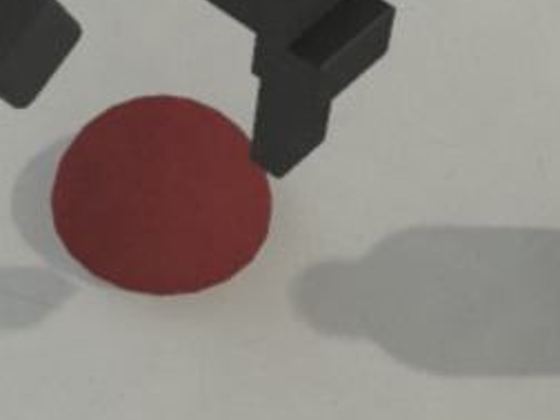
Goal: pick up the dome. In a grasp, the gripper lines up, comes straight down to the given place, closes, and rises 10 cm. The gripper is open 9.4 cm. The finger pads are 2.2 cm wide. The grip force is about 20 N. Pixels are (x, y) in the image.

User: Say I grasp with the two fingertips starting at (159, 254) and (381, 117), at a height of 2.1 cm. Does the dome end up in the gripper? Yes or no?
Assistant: No
